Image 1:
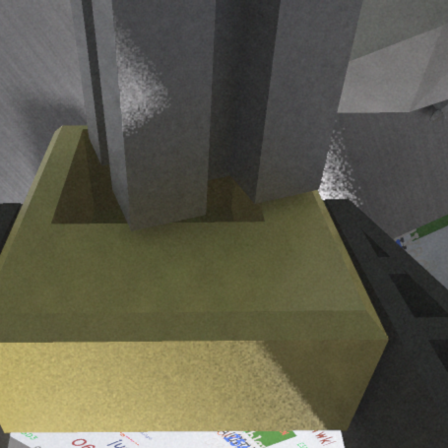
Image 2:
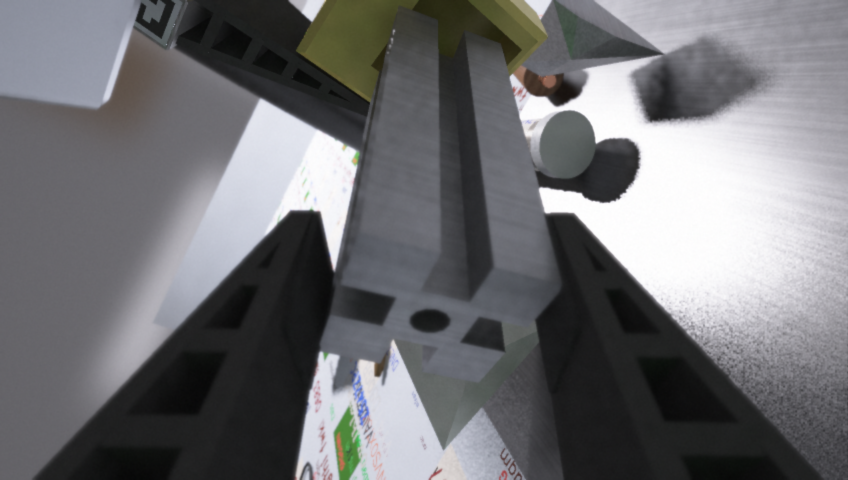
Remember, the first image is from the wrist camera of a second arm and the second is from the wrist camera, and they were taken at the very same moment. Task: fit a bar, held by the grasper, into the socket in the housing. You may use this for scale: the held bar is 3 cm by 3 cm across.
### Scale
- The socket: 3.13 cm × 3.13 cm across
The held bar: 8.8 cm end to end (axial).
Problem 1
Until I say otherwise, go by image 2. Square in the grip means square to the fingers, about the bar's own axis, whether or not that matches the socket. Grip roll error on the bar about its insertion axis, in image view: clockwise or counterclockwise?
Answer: clockwise

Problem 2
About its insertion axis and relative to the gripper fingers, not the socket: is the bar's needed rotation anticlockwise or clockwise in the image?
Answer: anticlockwise

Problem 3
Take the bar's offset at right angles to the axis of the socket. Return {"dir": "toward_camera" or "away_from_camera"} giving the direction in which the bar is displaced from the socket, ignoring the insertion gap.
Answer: {"dir": "away_from_camera"}

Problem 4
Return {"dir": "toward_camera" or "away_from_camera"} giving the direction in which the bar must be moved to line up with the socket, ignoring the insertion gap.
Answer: {"dir": "toward_camera"}

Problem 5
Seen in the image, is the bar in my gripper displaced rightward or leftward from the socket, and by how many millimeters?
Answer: Leftward, 3.9 mm

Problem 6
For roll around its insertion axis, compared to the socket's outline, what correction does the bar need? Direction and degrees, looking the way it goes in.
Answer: Clockwise 19°
